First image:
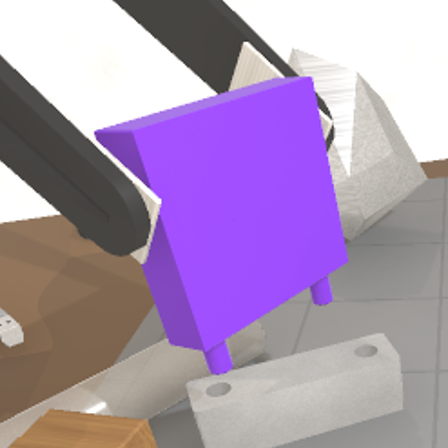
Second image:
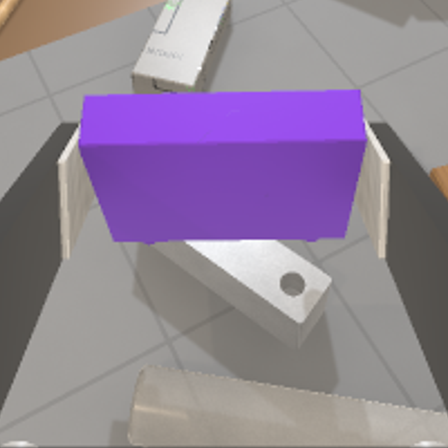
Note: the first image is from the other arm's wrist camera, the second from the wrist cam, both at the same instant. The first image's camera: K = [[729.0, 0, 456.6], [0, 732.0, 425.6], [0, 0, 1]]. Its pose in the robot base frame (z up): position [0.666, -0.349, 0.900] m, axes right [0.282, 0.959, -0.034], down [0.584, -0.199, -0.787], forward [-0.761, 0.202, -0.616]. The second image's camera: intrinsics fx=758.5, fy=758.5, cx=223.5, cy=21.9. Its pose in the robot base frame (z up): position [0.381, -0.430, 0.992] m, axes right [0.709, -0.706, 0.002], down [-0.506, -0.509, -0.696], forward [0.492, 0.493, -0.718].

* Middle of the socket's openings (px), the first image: (294, 369)
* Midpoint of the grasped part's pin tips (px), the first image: (276, 333)
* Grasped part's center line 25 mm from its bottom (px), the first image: (255, 255)
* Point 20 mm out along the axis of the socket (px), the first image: (283, 314)
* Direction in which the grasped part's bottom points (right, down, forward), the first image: [0.11, 0.83, 0.55]
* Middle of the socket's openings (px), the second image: (229, 239)
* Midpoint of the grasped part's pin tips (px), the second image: (229, 233)
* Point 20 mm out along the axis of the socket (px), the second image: (229, 206)
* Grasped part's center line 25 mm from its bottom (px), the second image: (227, 196)
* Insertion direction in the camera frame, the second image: [0.00, 0.70, 0.72]
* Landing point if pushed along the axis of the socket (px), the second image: (229, 252)
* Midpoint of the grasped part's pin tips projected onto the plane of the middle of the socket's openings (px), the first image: (283, 366)
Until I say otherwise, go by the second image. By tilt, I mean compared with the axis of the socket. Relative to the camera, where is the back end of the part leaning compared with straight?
Toward the camera
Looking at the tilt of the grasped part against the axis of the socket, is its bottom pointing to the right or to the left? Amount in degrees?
2° right
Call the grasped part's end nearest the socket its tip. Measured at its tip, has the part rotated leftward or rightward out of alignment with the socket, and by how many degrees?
Rightward, 2°
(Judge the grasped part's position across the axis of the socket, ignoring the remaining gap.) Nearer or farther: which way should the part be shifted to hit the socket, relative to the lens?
Farther
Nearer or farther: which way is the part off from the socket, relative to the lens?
Nearer
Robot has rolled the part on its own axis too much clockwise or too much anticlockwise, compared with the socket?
anticlockwise
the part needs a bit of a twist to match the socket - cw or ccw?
cw
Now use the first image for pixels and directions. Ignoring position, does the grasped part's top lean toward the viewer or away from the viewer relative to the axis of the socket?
Away
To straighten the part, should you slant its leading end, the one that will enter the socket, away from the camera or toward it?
away
